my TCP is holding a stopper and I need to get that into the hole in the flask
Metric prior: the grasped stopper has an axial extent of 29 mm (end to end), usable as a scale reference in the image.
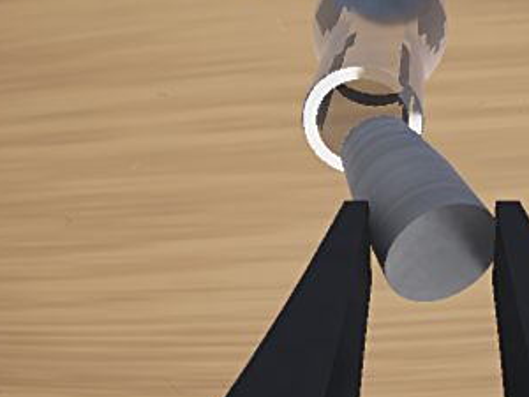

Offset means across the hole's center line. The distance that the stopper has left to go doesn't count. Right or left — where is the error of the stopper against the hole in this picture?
Right
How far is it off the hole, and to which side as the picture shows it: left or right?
3.4 mm to the right
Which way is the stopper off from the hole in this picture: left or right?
right
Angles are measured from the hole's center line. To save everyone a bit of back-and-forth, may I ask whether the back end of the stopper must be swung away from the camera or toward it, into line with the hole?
Toward
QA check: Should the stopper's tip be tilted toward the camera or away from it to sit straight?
The tip should be tilted 3° away from the camera.
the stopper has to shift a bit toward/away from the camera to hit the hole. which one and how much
away, 0.8 mm
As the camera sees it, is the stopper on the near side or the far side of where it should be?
the near side
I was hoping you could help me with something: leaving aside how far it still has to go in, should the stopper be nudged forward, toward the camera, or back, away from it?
back
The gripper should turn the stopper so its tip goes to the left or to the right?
So the tip goes to the right.
